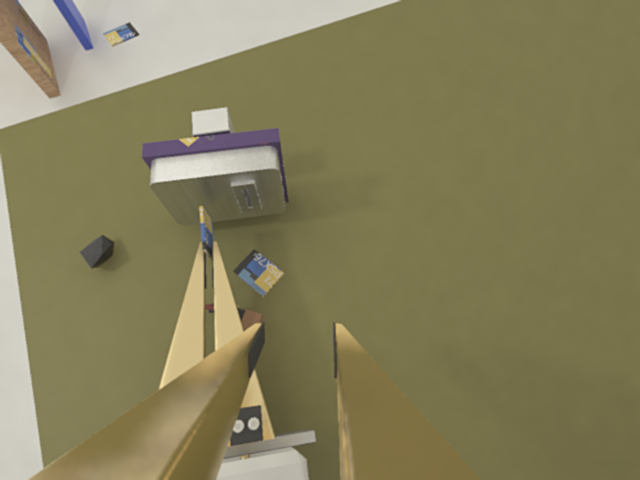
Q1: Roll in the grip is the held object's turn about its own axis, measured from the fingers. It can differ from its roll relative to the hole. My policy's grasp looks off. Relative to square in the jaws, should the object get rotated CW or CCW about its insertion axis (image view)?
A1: CW

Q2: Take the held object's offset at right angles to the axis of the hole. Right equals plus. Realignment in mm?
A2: 29 mm

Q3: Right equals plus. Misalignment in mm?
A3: -29 mm

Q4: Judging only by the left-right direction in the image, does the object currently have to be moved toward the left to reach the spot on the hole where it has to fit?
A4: No

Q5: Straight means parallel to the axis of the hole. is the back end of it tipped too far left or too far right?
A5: right

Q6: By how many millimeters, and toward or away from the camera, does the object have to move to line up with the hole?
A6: 10 mm toward the camera.
